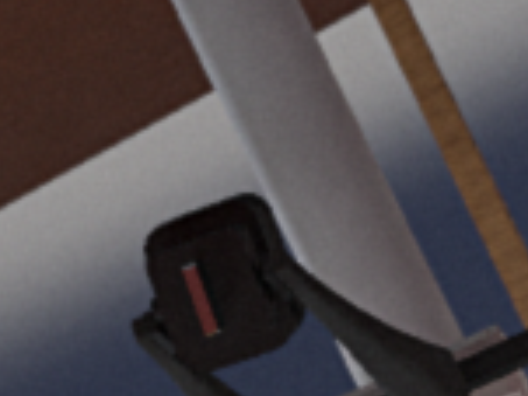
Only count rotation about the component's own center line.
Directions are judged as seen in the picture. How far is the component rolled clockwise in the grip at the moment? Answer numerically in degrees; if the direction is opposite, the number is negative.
6.5
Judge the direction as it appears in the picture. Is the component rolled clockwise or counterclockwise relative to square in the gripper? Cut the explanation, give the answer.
clockwise
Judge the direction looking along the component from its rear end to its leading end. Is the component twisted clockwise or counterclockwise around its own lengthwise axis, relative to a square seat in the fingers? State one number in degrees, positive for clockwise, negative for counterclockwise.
-6.5
